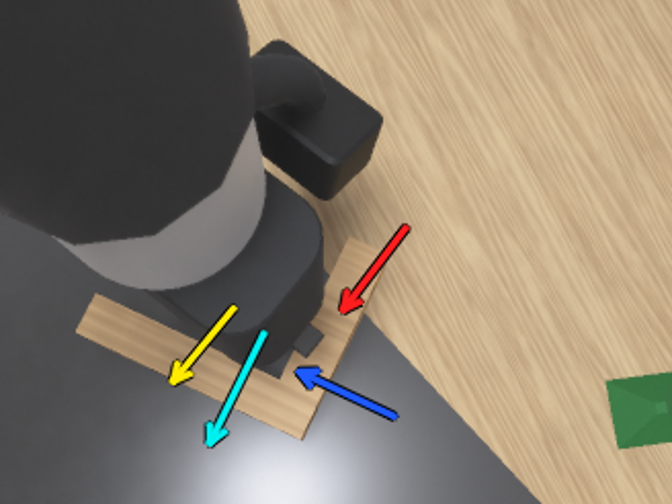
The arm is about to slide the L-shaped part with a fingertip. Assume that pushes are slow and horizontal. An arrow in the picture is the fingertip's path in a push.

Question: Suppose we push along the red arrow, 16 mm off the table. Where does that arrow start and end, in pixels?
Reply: From (405, 227) to (343, 309)

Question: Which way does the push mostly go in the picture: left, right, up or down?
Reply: down

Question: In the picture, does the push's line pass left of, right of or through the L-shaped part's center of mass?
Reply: Right of it

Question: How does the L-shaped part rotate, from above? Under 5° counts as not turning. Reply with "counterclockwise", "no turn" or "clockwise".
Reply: clockwise
